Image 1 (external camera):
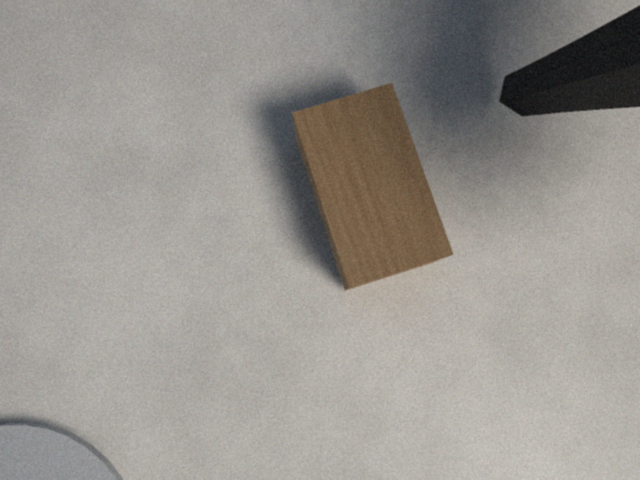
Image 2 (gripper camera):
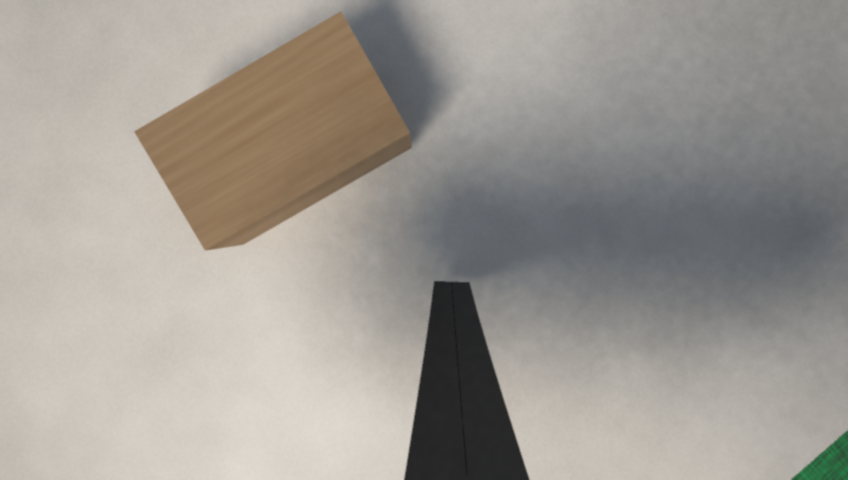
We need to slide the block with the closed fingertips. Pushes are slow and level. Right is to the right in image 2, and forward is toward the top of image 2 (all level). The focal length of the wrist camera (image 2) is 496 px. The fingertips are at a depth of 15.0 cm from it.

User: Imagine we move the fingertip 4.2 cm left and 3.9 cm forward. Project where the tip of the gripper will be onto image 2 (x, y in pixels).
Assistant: (310, 164)

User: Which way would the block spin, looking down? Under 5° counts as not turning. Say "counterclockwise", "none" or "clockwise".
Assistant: none

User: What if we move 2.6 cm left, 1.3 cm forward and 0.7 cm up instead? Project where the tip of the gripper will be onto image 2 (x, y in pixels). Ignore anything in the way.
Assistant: (360, 255)

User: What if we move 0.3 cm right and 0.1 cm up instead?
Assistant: (461, 295)
